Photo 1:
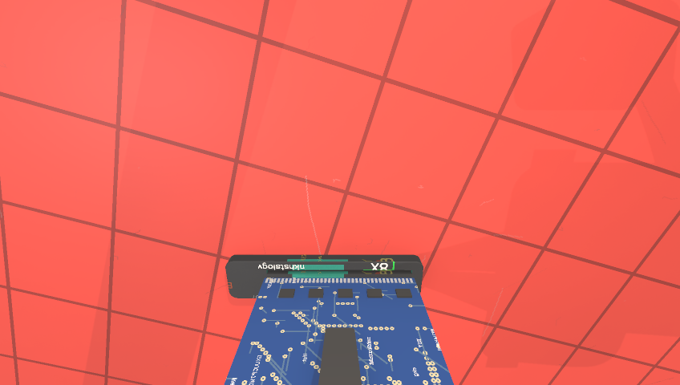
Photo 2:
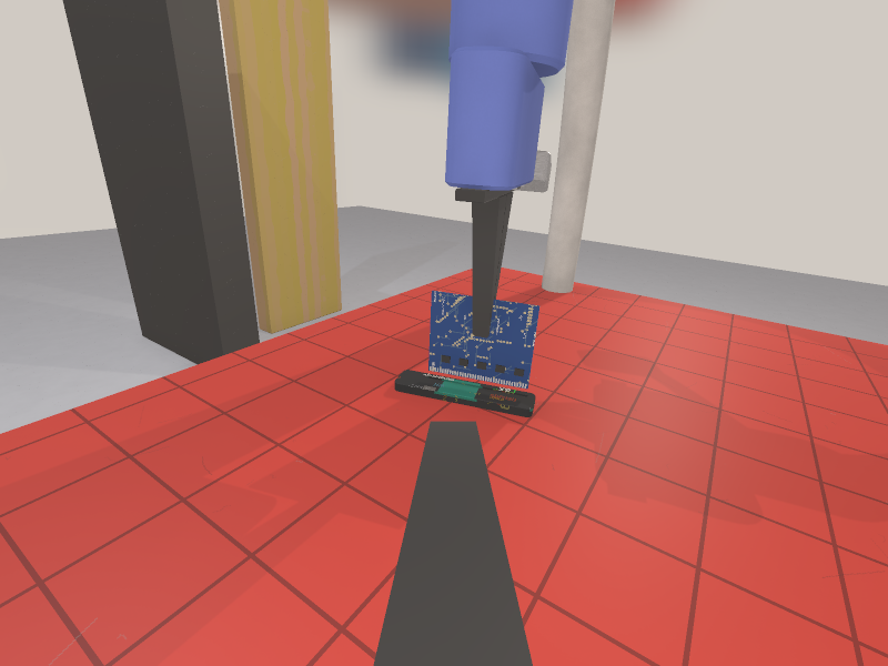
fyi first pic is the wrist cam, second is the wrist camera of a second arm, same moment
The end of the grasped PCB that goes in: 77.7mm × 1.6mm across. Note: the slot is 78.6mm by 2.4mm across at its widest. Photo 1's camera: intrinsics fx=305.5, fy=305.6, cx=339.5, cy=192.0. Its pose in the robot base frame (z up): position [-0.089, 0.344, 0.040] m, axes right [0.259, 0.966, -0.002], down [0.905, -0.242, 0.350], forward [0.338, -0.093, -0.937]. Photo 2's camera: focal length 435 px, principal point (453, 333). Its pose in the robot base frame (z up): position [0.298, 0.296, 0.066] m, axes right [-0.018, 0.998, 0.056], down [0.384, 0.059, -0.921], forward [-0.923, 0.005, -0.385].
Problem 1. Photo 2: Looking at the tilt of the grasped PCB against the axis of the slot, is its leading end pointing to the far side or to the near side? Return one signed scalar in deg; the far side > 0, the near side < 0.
0
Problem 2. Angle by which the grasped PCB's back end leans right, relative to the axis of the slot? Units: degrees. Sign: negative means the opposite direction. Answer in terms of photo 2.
0
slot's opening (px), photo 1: (339, 271)
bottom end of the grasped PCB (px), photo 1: (339, 279)
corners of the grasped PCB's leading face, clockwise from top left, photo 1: (267, 277), (410, 277), (410, 280), (268, 280)
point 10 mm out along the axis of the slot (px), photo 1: (339, 283)
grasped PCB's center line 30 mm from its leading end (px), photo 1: (339, 322)
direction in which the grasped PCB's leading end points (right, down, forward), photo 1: [0.00, -0.35, 0.94]
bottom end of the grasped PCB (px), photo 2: (476, 379)
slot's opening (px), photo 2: (476, 386)
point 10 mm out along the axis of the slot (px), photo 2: (477, 374)
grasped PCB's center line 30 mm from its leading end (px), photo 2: (480, 343)
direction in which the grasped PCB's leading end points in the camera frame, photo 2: [-0.06, 0.92, 0.38]
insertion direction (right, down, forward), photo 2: [-0.06, 0.92, 0.38]
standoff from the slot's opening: 6.2 mm
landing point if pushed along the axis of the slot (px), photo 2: (476, 386)
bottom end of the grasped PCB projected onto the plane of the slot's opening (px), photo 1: (339, 272)
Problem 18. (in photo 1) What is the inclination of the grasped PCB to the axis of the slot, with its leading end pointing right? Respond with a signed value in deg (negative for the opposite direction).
0
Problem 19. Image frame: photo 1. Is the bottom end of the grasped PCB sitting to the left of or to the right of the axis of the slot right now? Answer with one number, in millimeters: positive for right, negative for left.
0.0
